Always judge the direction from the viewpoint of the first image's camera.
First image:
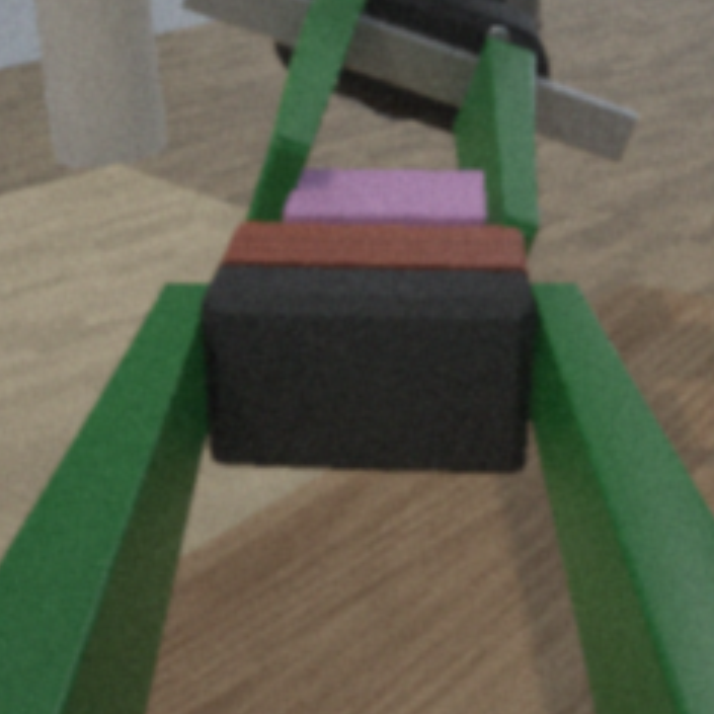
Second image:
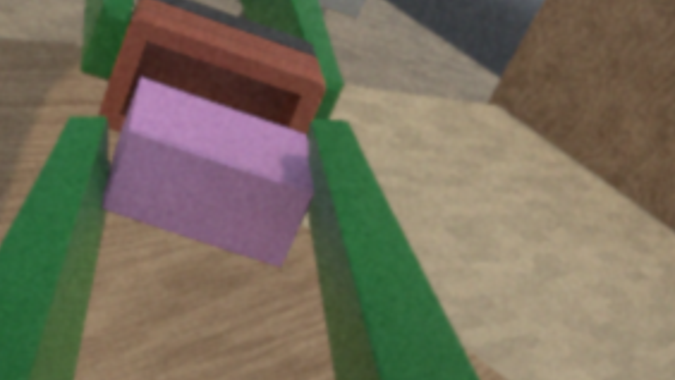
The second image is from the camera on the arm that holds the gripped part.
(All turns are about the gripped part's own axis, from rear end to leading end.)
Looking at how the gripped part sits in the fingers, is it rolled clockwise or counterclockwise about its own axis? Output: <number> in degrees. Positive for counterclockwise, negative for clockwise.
19

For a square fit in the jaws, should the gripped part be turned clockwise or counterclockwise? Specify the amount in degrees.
clockwise, 19°

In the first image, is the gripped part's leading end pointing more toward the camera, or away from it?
toward
